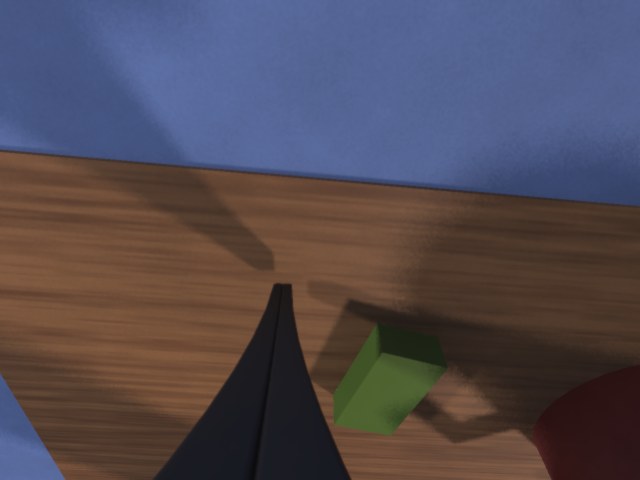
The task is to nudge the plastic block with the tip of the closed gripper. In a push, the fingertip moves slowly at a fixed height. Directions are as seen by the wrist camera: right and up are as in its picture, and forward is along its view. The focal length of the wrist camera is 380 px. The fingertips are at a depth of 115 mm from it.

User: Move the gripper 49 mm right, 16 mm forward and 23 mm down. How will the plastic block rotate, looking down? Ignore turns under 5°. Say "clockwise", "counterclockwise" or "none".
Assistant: clockwise

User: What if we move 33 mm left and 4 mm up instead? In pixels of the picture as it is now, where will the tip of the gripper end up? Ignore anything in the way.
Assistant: (175, 277)

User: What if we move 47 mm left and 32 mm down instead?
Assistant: (129, 396)
